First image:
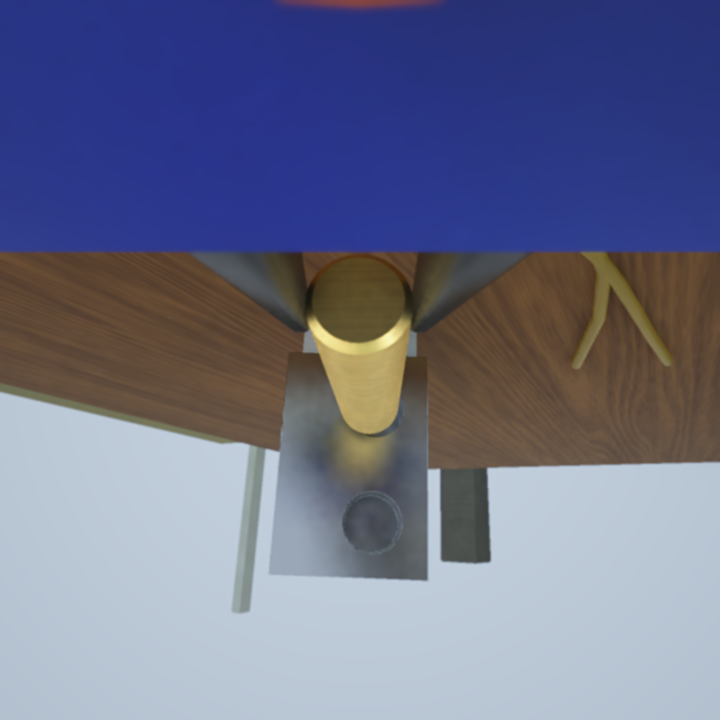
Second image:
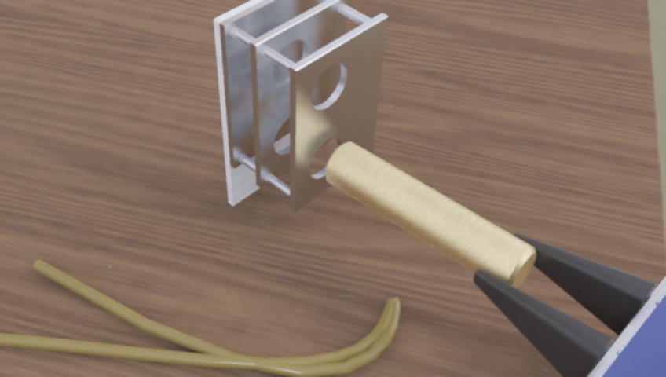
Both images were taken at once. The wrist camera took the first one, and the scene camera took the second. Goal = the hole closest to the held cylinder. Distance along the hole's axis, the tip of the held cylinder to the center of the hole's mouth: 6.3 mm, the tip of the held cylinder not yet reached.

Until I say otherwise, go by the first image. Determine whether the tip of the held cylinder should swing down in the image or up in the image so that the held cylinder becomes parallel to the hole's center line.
Down
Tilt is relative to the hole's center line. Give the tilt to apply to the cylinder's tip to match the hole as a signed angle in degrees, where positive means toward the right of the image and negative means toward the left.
-2°
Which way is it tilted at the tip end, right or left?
right
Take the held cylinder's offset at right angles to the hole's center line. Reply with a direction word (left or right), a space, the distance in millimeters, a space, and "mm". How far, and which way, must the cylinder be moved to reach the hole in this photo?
right 3.0 mm
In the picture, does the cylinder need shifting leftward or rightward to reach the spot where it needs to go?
It needs shifting rightward.
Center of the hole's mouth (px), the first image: [375, 409]
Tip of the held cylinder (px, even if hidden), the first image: [369, 406]
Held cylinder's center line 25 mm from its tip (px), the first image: [368, 392]
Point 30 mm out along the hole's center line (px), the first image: [377, 391]
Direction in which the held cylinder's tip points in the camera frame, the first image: [0.04, 0.30, 0.95]
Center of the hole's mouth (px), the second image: [326, 158]
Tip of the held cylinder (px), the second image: [338, 161]
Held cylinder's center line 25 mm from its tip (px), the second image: [374, 182]
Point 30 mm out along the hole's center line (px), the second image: [367, 186]
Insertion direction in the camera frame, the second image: [-0.73, -0.51, 0.46]
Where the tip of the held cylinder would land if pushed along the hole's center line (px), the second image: [329, 155]
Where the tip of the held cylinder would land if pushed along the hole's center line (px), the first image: [369, 409]
